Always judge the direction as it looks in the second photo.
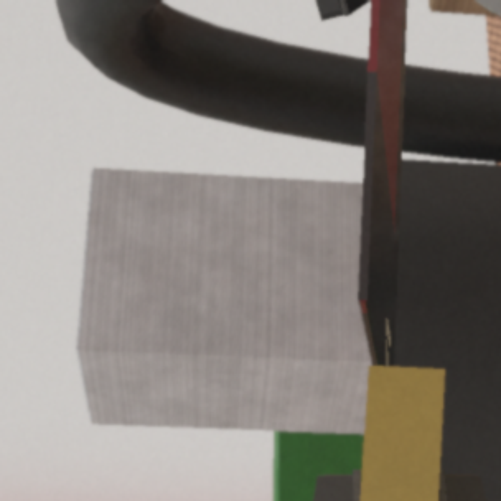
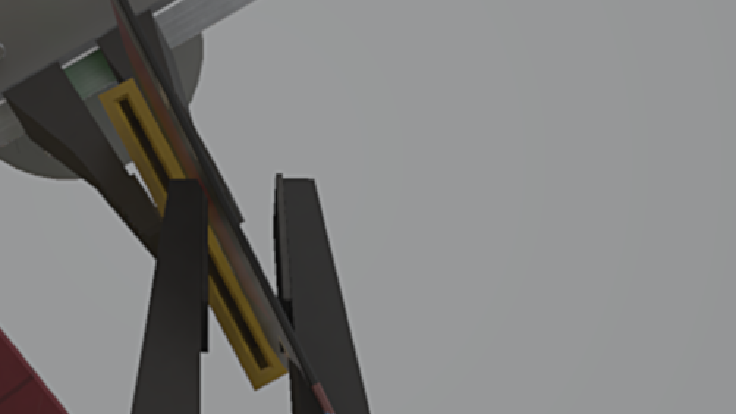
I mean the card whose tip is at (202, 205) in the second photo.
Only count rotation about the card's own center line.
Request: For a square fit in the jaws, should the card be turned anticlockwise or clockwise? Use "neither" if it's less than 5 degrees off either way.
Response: clockwise
